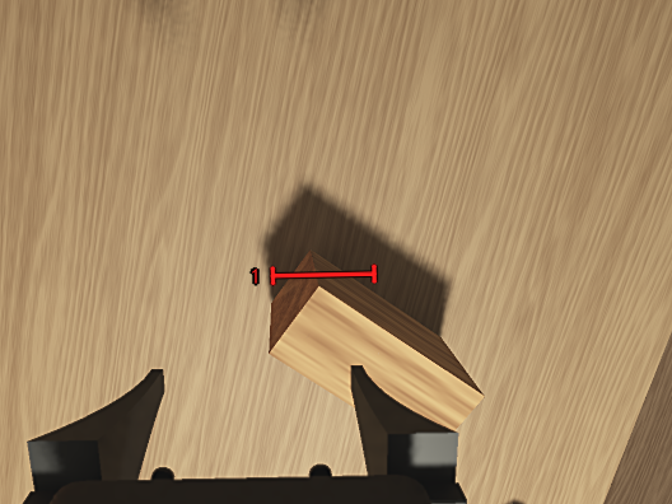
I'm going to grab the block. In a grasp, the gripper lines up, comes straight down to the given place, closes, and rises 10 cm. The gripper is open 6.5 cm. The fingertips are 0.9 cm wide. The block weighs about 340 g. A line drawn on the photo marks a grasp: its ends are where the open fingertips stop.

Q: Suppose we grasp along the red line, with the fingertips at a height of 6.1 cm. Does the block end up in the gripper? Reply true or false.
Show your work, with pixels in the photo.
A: Open fingertips: [272, 275] and [374, 273]
Way in: clear.
The fingers overlap it by 2.2 cm from their tips.
They meet a corner or a slope.
That's too steep for friction to hold.
Answer: false
